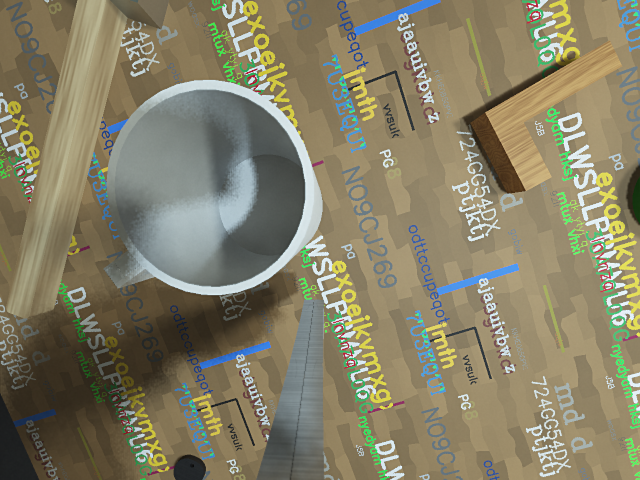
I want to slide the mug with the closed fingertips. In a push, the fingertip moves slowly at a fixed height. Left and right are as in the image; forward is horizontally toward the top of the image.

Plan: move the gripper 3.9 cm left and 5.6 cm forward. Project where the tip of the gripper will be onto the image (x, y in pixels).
(251, 219)

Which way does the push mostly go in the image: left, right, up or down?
up

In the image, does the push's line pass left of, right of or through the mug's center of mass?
Through it

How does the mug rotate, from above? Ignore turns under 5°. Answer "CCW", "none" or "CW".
none

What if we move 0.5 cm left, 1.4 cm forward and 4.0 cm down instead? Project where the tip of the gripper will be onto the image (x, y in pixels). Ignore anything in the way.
(312, 273)

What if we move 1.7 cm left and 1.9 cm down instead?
(293, 298)

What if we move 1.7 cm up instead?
(312, 319)

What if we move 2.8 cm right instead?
(359, 309)

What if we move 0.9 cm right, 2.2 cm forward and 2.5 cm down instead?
(329, 266)
